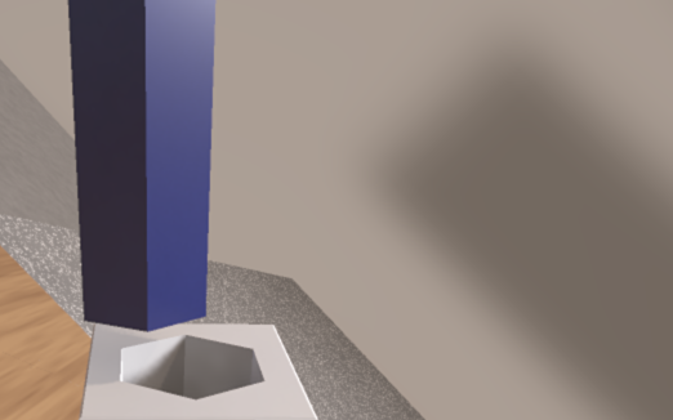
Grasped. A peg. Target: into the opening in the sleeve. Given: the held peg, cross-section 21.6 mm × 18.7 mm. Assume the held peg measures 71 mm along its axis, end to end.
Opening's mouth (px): (190,364)
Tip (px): (142,306)
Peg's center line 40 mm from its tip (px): (139,26)
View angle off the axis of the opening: 66.0°
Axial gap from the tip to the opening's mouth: 7.9 mm
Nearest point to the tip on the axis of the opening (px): (191,317)
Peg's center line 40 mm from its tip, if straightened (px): (144,26)
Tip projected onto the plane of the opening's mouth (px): (142,351)

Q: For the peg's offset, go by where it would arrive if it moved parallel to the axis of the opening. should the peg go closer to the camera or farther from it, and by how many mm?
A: closer to the camera, 4.5 mm

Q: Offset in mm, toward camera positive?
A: -4.5 mm

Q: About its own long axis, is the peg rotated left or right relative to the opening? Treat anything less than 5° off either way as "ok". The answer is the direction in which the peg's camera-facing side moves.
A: ok

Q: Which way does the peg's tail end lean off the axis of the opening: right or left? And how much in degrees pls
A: Left, 0.9°

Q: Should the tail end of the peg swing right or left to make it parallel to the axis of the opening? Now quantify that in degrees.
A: Right, 0.9°
